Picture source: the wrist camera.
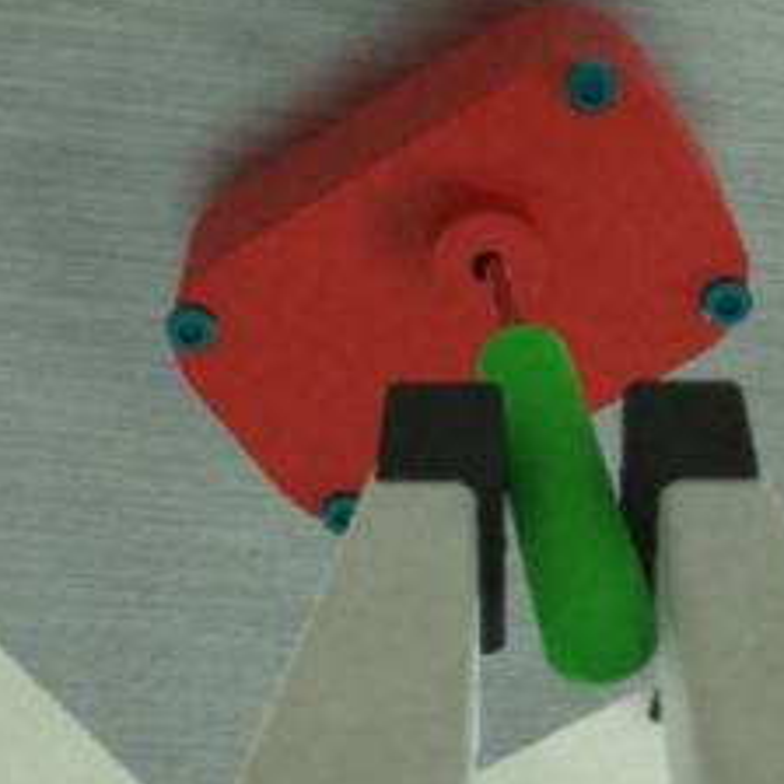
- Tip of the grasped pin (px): (493, 257)
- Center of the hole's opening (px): (487, 267)
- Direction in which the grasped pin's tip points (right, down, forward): [-0.13, -0.51, 0.85]
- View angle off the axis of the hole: 27 deg
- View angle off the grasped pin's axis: 26 deg
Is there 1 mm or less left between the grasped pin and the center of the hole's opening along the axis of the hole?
No
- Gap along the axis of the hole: 6.7 mm
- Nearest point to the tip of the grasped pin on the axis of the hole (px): (490, 294)
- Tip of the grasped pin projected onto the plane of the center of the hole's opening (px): (490, 231)
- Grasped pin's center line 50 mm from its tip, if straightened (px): (522, 513)
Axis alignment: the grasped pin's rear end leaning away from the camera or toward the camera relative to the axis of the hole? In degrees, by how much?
Toward, 1 deg
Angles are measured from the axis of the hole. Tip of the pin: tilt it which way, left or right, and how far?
4° to the right
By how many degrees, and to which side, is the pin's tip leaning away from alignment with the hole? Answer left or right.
4 degrees, left
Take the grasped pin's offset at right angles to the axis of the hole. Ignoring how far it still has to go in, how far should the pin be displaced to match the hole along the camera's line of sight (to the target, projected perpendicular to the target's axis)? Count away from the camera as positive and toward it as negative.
+4.5 mm
